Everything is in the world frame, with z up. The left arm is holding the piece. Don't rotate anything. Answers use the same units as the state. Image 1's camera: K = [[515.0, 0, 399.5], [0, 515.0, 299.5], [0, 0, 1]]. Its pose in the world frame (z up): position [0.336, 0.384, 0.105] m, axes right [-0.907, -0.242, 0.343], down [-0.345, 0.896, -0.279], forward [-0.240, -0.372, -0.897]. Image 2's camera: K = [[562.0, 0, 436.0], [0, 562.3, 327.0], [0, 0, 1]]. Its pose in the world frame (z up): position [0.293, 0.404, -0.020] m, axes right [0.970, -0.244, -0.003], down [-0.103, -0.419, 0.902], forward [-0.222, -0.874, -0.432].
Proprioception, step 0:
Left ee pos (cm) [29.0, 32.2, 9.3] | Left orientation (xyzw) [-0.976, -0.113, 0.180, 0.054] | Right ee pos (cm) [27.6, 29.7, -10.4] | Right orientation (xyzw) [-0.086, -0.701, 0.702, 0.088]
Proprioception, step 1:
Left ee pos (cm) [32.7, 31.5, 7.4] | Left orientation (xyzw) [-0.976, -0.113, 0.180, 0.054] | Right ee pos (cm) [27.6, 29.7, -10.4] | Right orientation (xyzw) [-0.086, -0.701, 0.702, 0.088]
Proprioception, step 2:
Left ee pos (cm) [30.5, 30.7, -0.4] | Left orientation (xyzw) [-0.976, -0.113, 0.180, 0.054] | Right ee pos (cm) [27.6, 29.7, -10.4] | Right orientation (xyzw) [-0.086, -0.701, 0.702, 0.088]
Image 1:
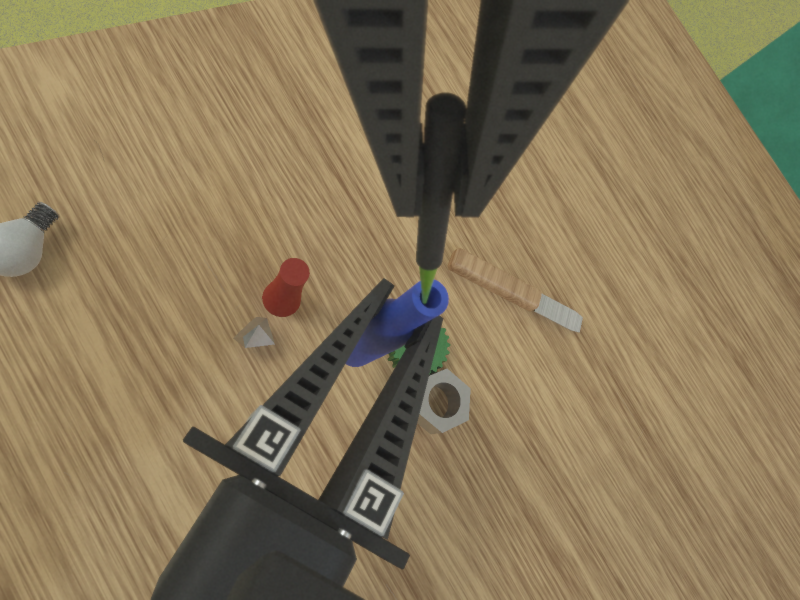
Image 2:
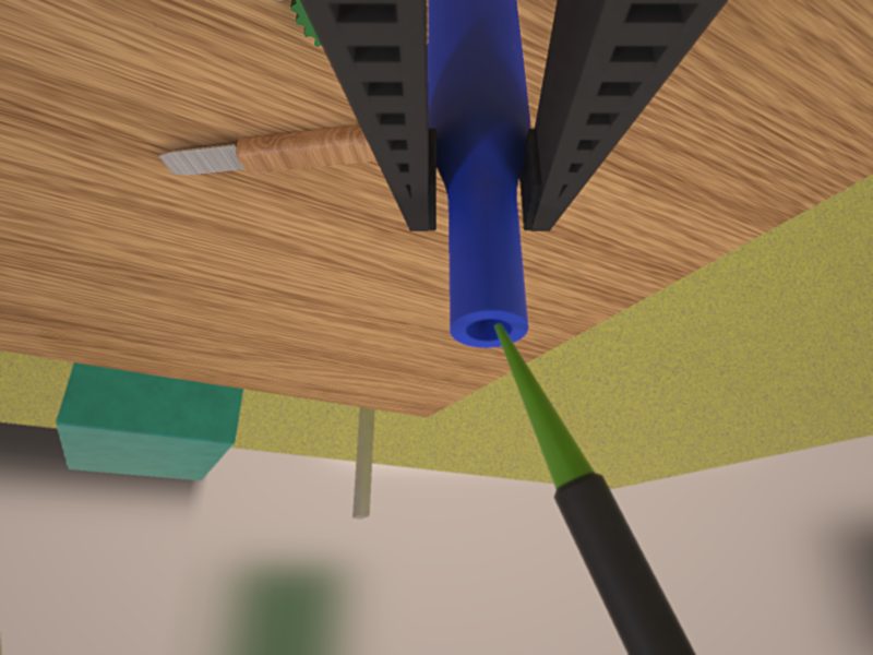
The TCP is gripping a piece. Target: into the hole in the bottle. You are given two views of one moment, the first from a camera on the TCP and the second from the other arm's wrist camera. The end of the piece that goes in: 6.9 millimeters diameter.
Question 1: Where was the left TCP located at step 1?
[32.7, 31.5, 7.4]

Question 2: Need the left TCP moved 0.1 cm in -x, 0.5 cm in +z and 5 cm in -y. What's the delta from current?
[-0.1, -5.0, 0.5]

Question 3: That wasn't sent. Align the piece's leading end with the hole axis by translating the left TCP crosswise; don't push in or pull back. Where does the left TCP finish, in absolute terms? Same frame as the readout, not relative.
[30.3, 30.4, -0.4]
